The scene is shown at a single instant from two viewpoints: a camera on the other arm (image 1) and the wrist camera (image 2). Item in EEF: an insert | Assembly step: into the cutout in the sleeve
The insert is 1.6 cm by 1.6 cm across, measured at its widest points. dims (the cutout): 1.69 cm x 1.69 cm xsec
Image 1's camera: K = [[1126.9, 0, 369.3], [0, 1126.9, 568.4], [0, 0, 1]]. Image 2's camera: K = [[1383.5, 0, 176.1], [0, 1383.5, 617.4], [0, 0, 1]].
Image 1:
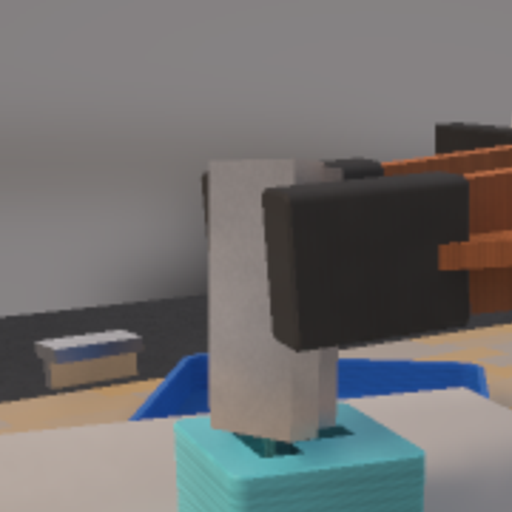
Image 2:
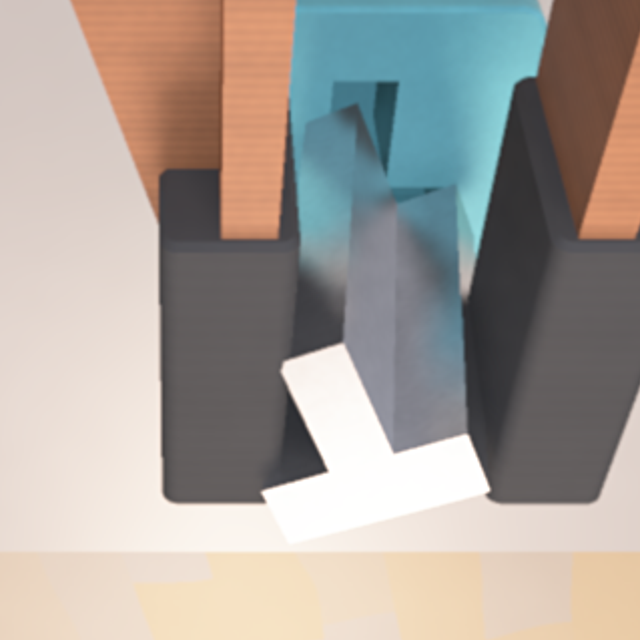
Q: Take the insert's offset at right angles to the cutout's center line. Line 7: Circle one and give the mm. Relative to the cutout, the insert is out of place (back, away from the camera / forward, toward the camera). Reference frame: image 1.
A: Forward, toward the camera, 1.1 mm
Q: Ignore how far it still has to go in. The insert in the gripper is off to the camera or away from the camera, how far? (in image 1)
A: To the camera, 1.1 mm.
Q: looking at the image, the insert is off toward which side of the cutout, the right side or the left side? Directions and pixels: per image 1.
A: the left side
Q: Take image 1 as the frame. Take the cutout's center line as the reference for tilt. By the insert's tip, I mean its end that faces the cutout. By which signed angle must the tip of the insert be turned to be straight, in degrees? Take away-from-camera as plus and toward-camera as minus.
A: +8°
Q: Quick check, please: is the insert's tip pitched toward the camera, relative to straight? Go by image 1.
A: Yes
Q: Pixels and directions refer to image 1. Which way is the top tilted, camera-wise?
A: Away from the camera.
